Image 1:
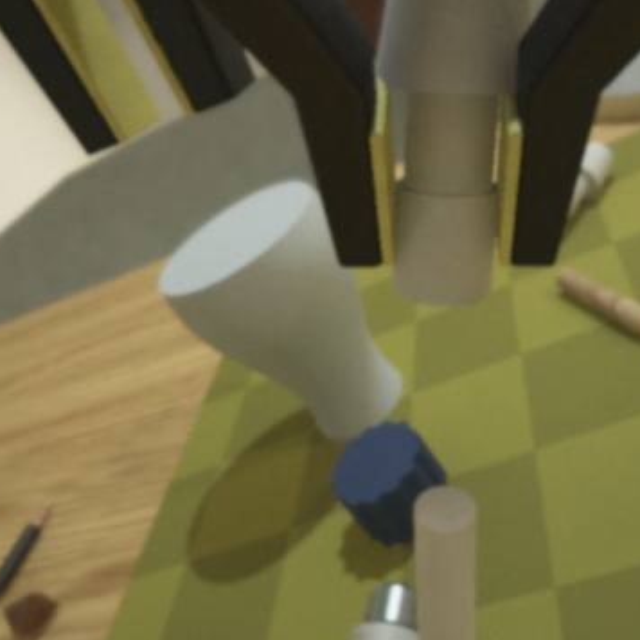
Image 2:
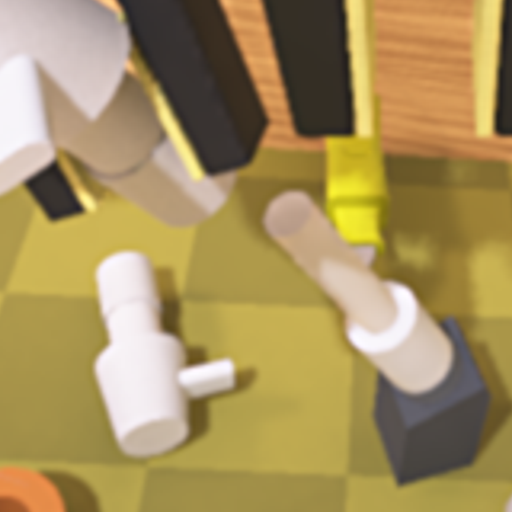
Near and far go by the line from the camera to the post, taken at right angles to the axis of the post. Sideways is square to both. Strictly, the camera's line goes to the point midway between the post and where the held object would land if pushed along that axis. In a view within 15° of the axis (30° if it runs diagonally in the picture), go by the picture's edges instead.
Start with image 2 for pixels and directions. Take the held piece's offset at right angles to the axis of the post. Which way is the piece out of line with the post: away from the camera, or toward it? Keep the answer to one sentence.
It is out of line toward the camera.
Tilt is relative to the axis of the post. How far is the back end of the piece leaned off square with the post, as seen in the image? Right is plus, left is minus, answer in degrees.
-6°
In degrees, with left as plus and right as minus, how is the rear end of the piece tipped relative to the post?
+6°
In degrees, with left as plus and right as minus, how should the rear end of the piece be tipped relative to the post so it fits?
-6°
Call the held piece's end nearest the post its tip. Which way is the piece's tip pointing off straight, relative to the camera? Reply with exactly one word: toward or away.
away
